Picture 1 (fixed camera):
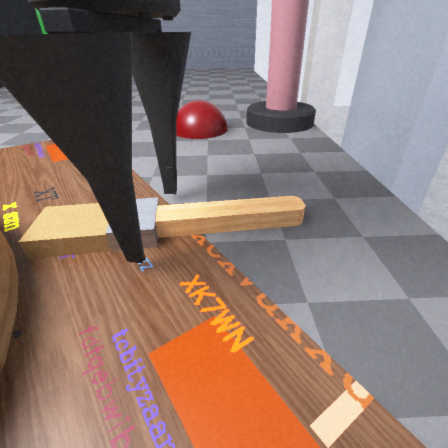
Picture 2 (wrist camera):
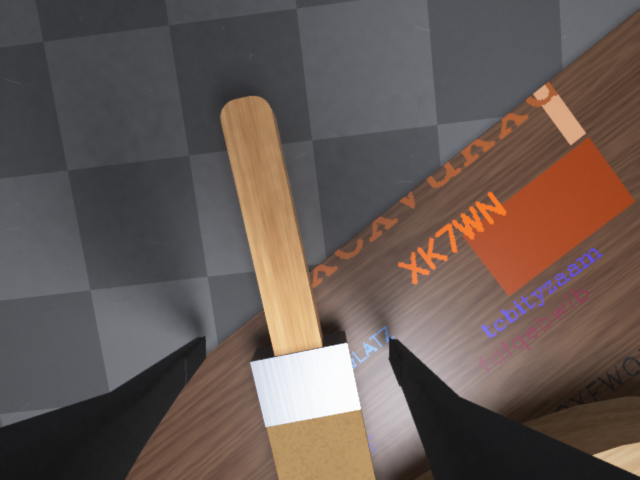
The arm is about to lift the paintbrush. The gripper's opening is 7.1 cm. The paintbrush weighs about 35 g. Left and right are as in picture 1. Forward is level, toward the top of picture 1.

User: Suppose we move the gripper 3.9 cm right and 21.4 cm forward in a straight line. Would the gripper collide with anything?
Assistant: Yes.
